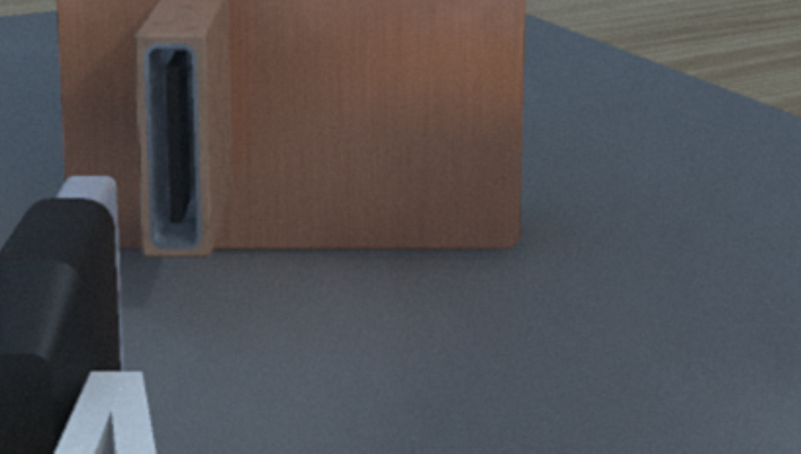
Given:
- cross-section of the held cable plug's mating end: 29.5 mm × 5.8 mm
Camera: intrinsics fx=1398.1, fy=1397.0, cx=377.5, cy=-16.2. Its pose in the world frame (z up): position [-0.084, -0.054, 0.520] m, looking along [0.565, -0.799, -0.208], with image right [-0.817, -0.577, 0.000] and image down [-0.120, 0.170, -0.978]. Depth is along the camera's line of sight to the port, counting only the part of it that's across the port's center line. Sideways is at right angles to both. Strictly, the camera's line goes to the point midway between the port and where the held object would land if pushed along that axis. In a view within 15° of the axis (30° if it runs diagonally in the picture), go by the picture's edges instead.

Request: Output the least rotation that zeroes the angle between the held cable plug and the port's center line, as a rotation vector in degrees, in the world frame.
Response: [0, 0, 0]
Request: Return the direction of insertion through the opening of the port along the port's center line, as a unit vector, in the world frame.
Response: [0.58, -0.82, 0.00]
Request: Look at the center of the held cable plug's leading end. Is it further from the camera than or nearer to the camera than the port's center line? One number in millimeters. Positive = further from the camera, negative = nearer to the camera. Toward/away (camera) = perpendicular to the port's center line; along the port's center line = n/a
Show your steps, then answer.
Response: Leading end at (95, 297), port at (173, 148)
Gap along the axis ≈ 43.7 mm
Pushed straight in, it lands at (155, 168)
Its miss has a component of 25.8 px further from the camera
Scale that way ≈ 6.56 px/mm
Offset = 25.8 / 6.56 = 3.9 mm
So: 3.9
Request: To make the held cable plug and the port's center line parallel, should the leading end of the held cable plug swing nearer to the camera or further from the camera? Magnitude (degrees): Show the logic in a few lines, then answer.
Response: If it were straight, the held cable plug would be seen about 27° from end-on
It's seen about 27° from end-on
Its tail end leans 27 - 27 = 0°
So: 0 degrees
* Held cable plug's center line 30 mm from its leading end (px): (32, 435)
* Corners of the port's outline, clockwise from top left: (147, 47), (191, 47), (197, 245), (155, 245)
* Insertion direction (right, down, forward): [0.00, -0.21, 0.98]
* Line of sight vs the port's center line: 20 degrees
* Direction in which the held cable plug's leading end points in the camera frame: [0.00, -0.21, 0.98]
